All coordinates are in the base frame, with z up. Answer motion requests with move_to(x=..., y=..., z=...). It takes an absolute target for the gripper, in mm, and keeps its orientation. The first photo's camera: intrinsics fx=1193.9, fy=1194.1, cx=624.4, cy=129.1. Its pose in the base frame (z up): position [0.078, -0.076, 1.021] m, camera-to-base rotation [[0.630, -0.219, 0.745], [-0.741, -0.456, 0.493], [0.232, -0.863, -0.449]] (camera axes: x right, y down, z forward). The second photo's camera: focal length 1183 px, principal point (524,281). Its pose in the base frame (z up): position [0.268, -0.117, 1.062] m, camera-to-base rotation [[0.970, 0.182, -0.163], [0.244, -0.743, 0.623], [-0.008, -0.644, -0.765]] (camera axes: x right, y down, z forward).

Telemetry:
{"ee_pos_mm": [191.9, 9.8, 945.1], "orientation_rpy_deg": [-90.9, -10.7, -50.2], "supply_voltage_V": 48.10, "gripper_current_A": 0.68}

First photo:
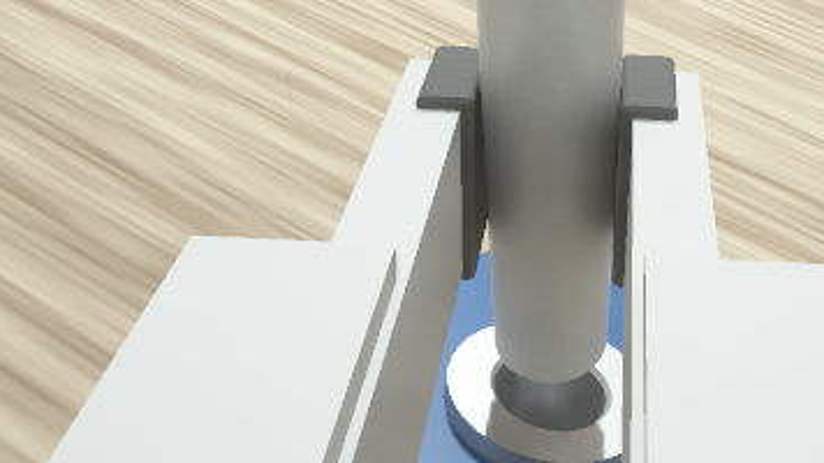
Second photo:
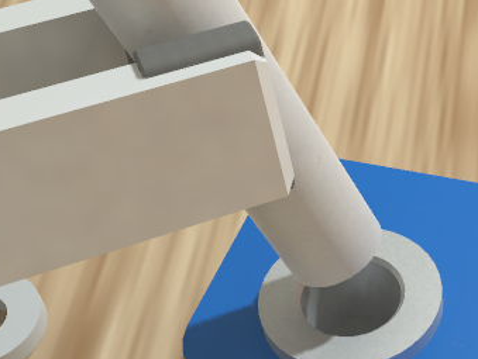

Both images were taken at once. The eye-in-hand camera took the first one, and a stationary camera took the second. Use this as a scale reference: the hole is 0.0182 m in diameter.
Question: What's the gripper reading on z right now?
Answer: 945.1 mm
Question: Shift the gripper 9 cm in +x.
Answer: move_to(x=281.9, y=9.8, z=945.1)
